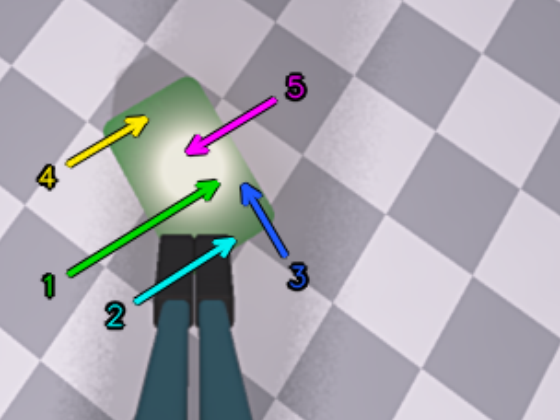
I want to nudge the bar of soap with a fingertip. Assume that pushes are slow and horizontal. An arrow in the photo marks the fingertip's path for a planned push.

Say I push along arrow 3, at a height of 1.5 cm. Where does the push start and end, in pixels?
From (284, 254) to (244, 186)

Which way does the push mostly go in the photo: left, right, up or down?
up

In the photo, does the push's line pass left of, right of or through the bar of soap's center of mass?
Right of it

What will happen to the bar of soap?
It slides, and turns counterclockwise by about 15° (seen from above).
